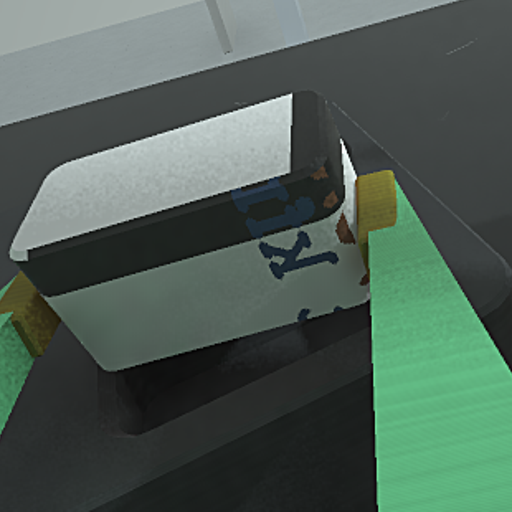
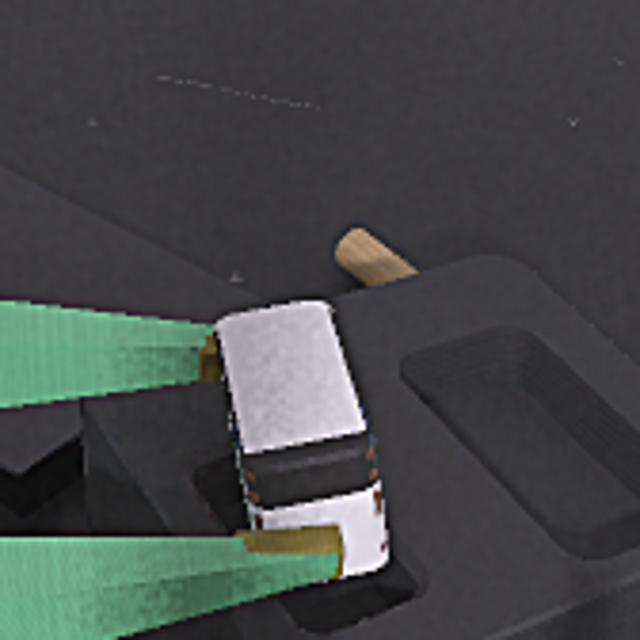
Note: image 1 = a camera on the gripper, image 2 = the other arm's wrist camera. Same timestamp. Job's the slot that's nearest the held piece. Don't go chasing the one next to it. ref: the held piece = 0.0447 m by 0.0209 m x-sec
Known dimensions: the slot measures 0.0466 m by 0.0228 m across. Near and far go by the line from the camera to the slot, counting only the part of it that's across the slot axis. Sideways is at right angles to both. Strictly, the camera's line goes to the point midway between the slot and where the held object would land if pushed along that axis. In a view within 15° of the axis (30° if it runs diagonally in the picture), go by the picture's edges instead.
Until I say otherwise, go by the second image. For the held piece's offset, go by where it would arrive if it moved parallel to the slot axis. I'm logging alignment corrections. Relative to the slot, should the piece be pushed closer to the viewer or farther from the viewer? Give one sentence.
It should be pushed closer to the viewer.

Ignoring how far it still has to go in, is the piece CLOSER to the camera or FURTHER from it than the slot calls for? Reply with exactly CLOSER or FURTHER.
FURTHER

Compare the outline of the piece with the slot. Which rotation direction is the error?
Clockwise

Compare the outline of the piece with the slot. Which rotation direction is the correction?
Counterclockwise

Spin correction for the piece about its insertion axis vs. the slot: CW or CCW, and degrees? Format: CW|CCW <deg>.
CCW 20

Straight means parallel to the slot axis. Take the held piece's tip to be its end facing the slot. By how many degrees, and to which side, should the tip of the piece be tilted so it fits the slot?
9° to the left

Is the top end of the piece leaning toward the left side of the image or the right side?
Left side

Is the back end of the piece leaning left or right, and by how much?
Left, 9°

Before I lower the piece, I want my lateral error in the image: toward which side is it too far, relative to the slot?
The right.

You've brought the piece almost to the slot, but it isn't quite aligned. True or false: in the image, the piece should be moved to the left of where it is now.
True

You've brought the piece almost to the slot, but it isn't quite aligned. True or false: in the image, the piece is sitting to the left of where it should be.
False

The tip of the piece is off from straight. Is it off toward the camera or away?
toward

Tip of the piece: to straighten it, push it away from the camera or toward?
Away

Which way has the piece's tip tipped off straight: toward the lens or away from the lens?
Toward the lens, by 2°.
